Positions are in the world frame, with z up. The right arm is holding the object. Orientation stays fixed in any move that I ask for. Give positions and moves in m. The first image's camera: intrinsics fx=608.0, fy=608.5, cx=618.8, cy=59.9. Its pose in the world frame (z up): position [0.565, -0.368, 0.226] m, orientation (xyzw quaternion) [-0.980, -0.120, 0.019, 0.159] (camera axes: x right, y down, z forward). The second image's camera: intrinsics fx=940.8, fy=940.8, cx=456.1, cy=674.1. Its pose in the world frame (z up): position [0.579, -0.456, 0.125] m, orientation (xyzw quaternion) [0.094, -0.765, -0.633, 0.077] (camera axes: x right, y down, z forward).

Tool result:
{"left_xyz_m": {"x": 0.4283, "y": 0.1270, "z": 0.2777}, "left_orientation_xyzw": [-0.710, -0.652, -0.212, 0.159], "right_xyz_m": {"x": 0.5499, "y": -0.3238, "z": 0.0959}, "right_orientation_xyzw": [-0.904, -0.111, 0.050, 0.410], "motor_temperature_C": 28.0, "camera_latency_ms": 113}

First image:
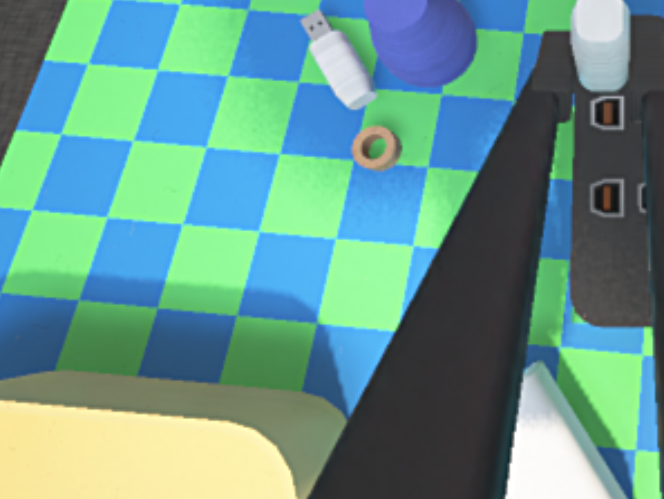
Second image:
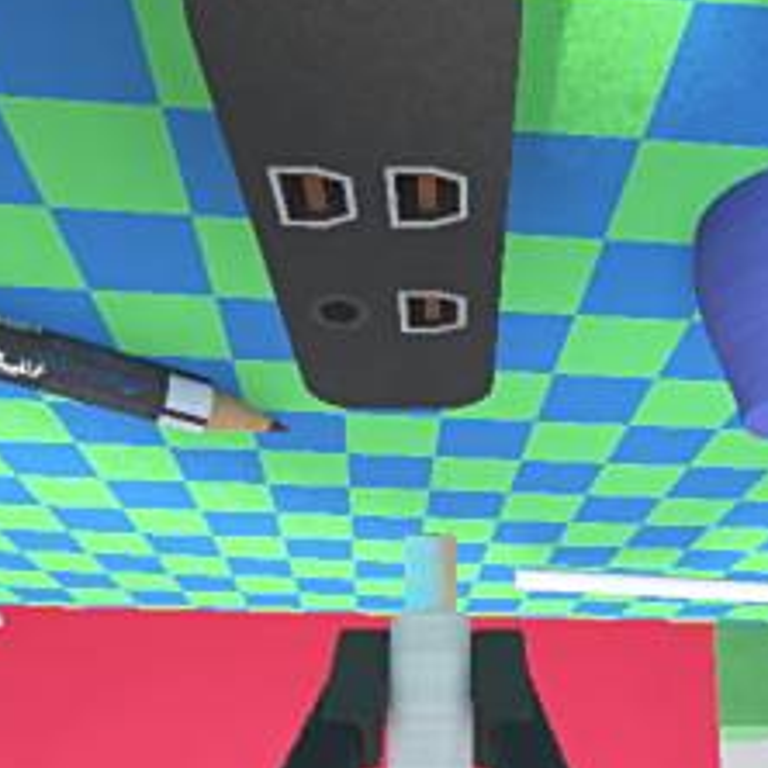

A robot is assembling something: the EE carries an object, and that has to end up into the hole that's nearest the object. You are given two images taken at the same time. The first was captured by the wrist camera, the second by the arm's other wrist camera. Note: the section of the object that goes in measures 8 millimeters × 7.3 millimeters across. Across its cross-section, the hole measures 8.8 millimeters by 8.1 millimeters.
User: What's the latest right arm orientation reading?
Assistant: [-0.904, -0.111, 0.050, 0.410]

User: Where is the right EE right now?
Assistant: {"x": 0.5499, "y": -0.3238, "z": 0.0959}
